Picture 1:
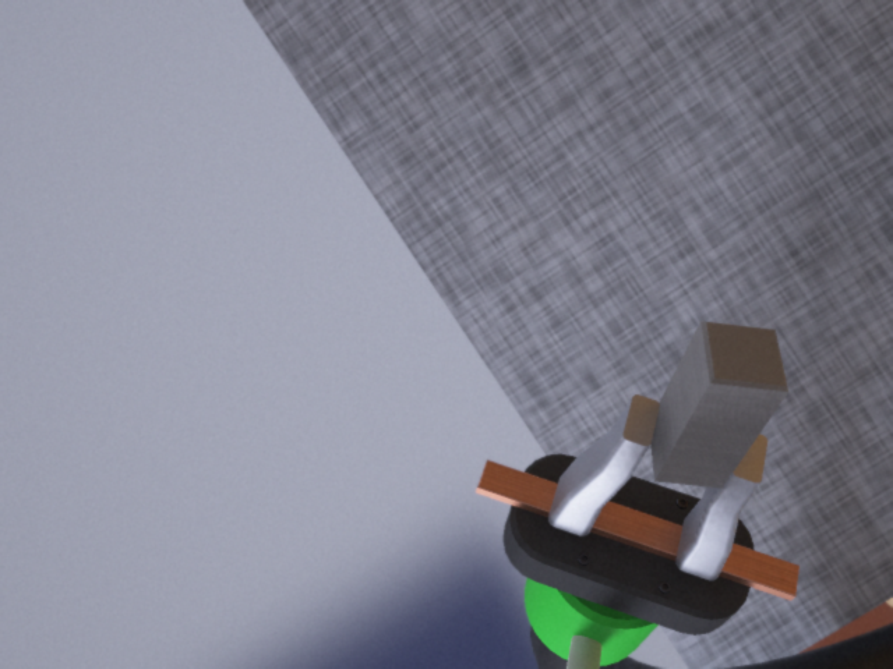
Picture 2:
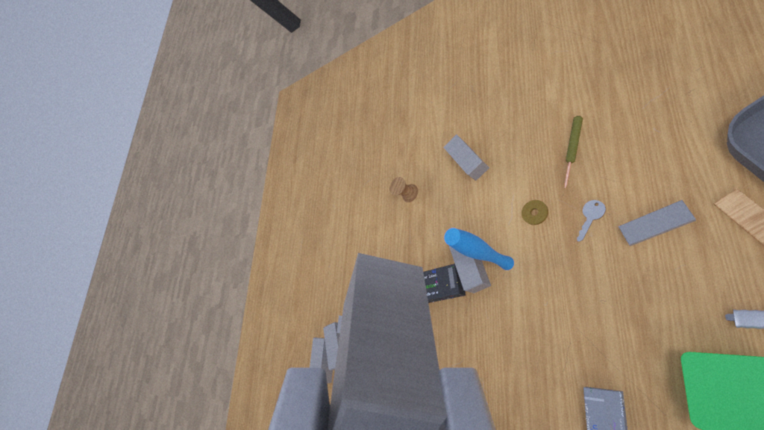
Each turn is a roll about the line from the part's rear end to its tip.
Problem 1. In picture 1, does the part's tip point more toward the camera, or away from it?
Toward
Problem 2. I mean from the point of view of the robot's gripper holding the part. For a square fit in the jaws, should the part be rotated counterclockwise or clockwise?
Counterclockwise
